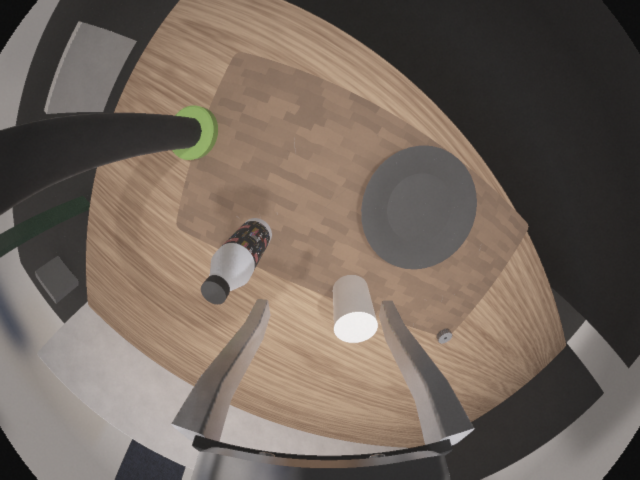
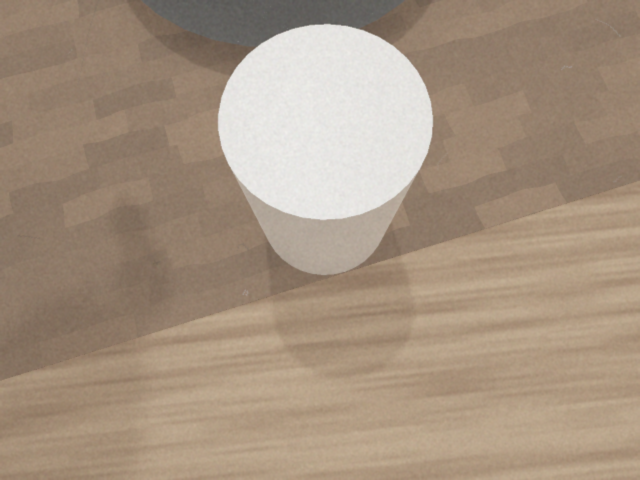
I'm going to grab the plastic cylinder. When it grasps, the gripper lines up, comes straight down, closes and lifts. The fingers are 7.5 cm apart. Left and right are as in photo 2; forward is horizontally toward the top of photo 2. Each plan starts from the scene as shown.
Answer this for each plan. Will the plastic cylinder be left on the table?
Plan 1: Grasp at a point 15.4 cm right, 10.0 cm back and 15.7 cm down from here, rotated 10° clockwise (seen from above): Yes
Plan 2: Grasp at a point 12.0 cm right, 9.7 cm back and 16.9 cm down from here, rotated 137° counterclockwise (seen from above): Yes
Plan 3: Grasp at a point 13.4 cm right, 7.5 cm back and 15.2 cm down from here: No
